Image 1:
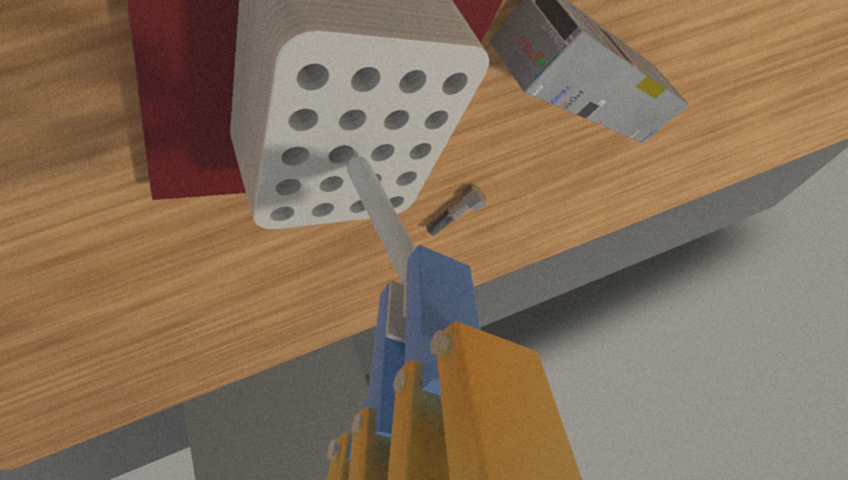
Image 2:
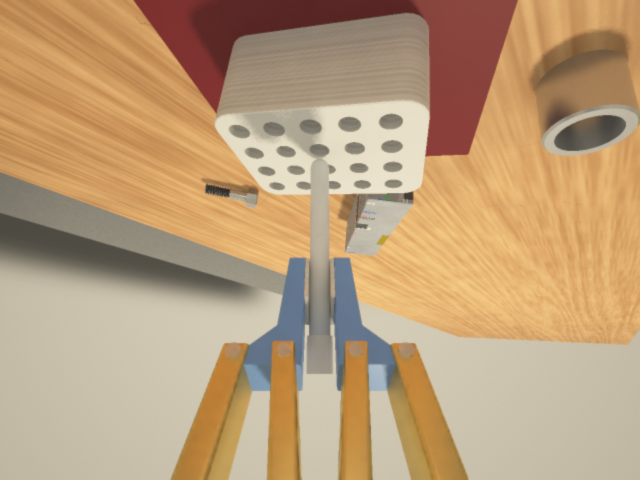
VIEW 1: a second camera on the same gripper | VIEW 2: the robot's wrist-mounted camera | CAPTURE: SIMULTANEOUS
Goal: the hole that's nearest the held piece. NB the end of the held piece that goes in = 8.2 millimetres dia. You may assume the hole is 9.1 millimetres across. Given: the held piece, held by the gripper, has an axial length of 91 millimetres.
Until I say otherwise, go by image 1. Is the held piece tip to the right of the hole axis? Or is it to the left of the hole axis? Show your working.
Tip at [354, 160], hole at [341, 154]
Gap along the axis ≈ 2.4 mm
Pushed straight in, it lands at [352, 155]
Its miss has a component of 10.2 px to the right
Scale that way ≈ 2.91 px/mm
Offset = 10.2 / 2.91 = 3.5 mm
Answer: Right

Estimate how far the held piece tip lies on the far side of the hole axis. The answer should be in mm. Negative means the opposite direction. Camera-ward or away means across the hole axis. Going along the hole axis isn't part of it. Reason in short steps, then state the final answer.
Image 1: tip at [354, 160], hole at [341, 154]
Image 2: tip at [319, 160], hole at [319, 150]
Let g be the gap along the axis, d the offset away from image 1's camera, and s the offset to the right in image 1
s ≈ 3.5 mm
In image 1 it looks 3.5 mm out along the axis: 0.78 g + 0.62 d - 0.01 s = 3.5
In image 2 it looks 0.7 mm across the axis (right is positive): -0.7 d + 0.71 s = 0.7
Solving: g = 2.5 mm, d = 2.6 mm
Answer: 2.6

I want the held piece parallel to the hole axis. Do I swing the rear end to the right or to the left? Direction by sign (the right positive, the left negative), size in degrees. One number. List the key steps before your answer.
Tip at [354, 160]
30 mm back along its center line: [388, 225]
If it were straight, that would be at [384, 231]
The difference has a component of 6.0 px to the right
At about 3.17 px/mm, that's 6.0 / 3.17 = 1.9 mm
Its rear end leans asin(1.9 / 30) = 4° that way, so its tip points to the left
Answer: -4
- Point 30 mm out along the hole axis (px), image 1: [369, 225]
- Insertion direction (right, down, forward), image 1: [-0.37, -0.82, 0.43]
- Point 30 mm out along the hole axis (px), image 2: [312, 211]
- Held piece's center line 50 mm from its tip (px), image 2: [319, 266]
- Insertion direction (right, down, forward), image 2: [0.10, -0.94, 0.32]
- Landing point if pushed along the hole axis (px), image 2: [320, 155]
